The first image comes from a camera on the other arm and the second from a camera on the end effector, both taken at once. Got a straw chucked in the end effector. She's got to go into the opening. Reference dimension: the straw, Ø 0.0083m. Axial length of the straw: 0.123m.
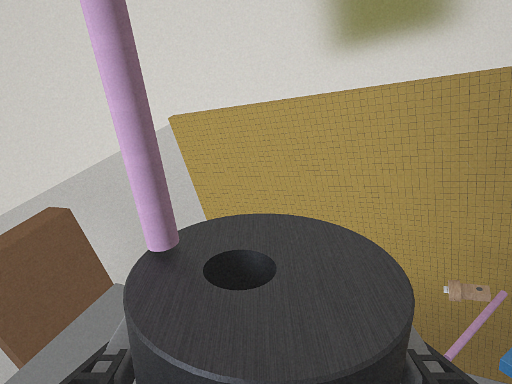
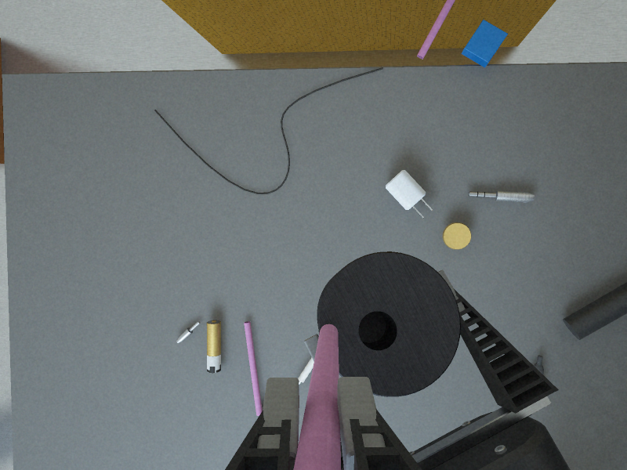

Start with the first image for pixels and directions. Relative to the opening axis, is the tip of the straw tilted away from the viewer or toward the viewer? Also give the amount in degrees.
Away, 3 degrees
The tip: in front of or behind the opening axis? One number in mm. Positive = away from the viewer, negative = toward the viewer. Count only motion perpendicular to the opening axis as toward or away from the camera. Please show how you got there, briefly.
Tip at [163, 242], opening at [239, 267]
Gap along the axis ≈ 1.8 mm
Pushed straight in, it lands at [164, 248]
Its miss has a component of 26.1 px away from the viewer
Scale that way ≈ 2.05 px/mm
Offset = 26.1 / 2.05 = 12.7 mm
So: 12.7
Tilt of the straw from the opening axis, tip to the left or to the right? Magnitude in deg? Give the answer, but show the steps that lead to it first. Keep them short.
Tip at [163, 242]
50 mm back along its center line: [111, 32]
If it were straight, that would be at [141, 32]
The difference has a component of 28.5 px to the left
At about 5.08 px/mm, that's 28.5 / 5.08 = 5.6 mm
Its rear end leans asin(5.6 / 50) = 6° that way, so its tip points to the right
So: Right, 6 degrees
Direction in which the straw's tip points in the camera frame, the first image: [0.10, 0.91, 0.41]
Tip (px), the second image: [328, 333]
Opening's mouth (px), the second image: [377, 330]
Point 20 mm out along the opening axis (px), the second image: [385, 335]
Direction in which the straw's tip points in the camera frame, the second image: [0.05, 0.03, 1.00]
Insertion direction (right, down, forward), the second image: [0.00, 0.14, 0.99]
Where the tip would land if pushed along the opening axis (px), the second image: [328, 332]
